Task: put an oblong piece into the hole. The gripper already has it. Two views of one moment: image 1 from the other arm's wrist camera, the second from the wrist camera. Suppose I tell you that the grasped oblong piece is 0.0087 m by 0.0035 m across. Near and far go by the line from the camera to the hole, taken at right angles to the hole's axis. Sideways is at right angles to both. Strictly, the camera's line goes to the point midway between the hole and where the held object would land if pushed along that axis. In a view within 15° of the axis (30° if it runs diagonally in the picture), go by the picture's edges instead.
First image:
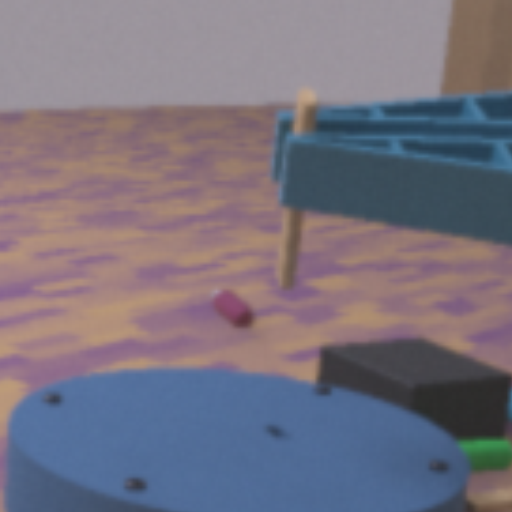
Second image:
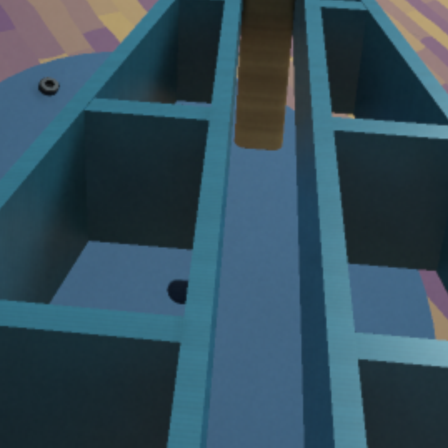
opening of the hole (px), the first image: (279, 432)
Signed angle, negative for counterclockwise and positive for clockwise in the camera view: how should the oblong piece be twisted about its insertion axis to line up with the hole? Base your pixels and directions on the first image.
-15°
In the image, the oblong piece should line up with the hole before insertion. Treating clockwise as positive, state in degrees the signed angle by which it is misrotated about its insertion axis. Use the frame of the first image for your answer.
+15°
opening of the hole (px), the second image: (191, 292)
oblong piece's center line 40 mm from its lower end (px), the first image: (304, 130)
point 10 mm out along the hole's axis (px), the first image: (283, 394)
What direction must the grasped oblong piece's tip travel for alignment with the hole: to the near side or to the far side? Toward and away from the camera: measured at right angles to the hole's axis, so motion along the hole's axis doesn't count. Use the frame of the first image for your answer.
far side
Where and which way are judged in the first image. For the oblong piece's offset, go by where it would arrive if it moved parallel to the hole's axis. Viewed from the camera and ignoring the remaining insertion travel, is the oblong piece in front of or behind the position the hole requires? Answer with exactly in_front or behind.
in_front
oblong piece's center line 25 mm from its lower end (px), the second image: (267, 24)
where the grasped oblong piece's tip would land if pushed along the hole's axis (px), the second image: (189, 276)
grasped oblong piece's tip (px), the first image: (285, 281)
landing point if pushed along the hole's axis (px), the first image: (267, 433)
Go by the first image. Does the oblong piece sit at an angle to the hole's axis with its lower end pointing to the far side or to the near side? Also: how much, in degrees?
far side, 18°
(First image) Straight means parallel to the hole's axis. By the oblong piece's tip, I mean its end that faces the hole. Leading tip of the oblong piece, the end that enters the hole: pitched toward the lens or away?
Away
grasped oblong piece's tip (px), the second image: (258, 143)
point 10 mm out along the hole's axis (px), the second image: (208, 260)
